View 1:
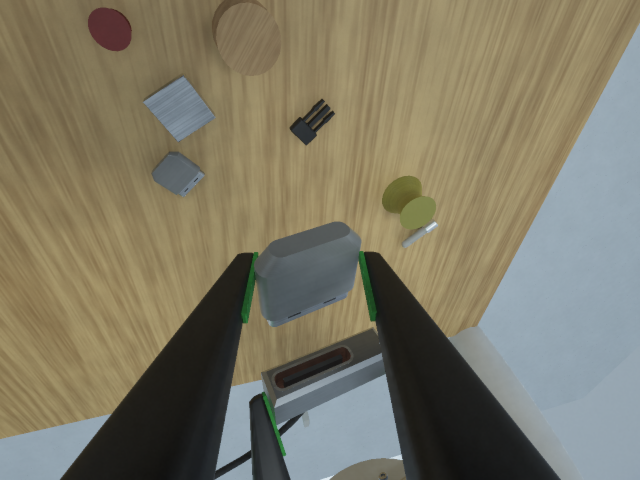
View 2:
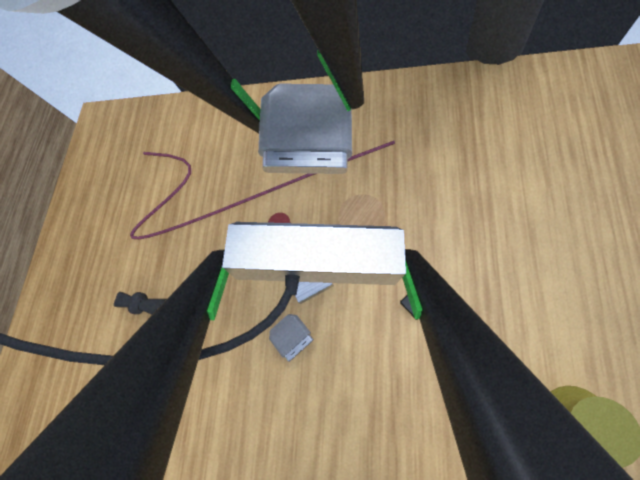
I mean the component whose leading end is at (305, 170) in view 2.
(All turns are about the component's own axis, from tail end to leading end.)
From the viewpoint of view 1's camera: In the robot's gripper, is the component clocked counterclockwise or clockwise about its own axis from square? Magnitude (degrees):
26 deg counterclockwise
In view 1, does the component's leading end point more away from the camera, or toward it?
away
